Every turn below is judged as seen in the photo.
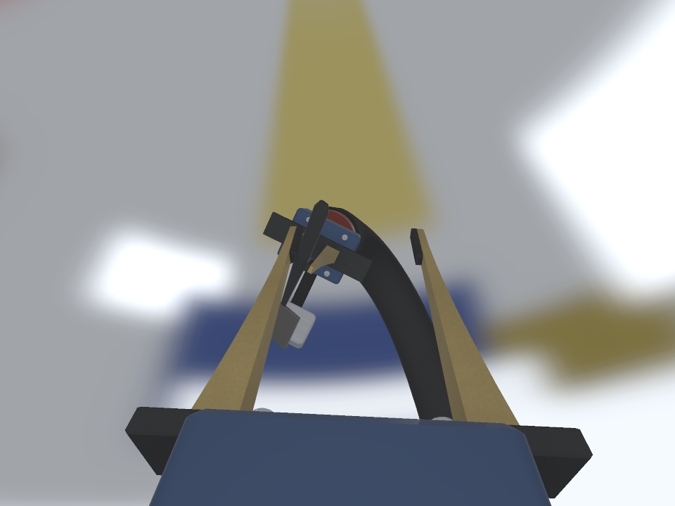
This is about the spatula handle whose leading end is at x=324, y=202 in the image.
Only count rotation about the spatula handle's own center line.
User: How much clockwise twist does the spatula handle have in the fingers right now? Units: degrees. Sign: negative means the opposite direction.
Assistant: 17.5

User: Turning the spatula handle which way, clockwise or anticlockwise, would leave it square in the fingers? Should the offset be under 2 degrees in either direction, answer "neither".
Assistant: Anticlockwise
